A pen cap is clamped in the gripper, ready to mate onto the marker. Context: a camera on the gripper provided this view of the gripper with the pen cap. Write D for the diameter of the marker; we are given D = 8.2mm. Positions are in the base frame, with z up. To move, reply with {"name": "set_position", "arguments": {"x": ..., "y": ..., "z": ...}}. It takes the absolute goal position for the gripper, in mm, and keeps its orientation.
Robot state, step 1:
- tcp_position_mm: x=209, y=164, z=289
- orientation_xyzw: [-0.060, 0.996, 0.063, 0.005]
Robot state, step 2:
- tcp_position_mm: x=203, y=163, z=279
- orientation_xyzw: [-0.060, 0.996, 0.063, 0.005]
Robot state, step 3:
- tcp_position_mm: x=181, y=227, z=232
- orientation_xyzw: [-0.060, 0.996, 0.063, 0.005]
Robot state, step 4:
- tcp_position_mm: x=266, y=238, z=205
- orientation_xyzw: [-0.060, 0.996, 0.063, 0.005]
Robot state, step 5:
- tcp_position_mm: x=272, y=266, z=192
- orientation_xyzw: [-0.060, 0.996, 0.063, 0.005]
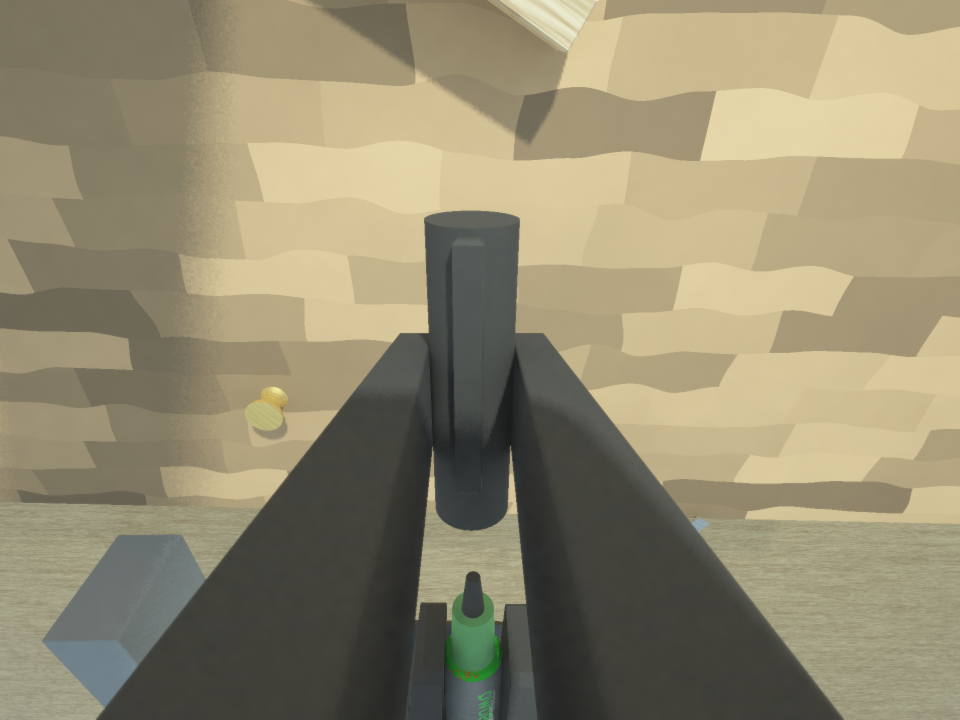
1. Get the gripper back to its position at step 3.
{"name": "set_position", "arguments": {"x": 181, "y": 227, "z": 232}}
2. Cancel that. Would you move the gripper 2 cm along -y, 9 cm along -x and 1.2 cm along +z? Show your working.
Now at x=272, y=266, z=192
Move by x=-90, y=-20, z=12
x: 272 - 90 = 182
y: 266 - 20 = 246
z: 192 + 12 = 204
So: {"name": "set_position", "arguments": {"x": 182, "y": 246, "z": 204}}
